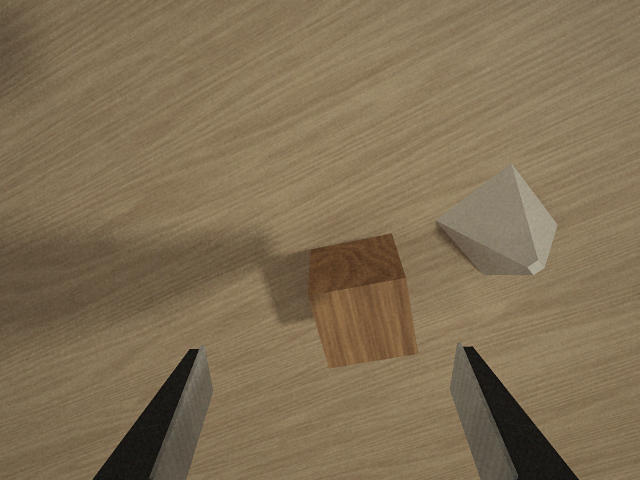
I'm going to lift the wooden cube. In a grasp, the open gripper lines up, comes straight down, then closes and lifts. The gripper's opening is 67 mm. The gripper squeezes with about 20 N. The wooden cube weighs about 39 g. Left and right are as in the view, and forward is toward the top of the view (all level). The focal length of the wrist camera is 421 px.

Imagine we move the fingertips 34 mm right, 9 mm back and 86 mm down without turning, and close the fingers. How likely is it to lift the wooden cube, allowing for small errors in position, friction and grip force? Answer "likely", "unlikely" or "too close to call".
unlikely

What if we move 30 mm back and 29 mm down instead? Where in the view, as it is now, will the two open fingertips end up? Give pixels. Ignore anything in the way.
(238, 372) and (420, 371)

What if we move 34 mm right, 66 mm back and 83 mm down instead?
(327, 349) and (456, 348)
